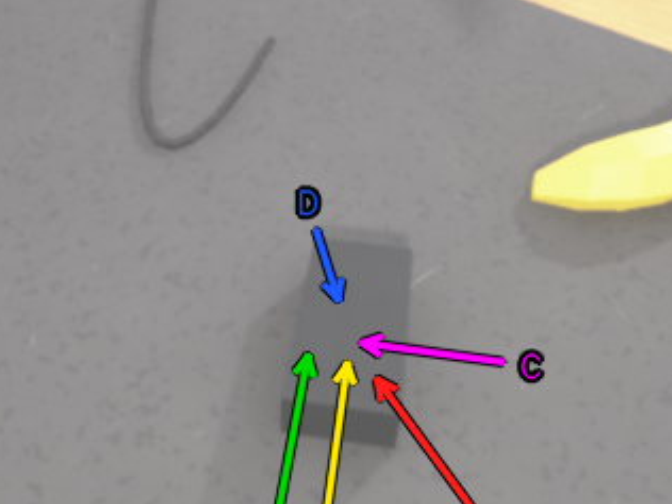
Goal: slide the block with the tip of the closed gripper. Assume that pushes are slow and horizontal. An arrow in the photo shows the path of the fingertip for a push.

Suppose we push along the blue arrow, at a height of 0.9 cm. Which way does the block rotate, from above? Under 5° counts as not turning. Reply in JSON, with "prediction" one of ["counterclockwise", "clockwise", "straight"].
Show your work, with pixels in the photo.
The push goes from (316, 230) to (338, 299).
In the photo, it goes mostly down.
The center of mass is at (351, 334).
The push's line passes through the center of mass.
Pushing down, through the center of mass, slides it with almost no turn.
Answer: {"prediction": "straight"}
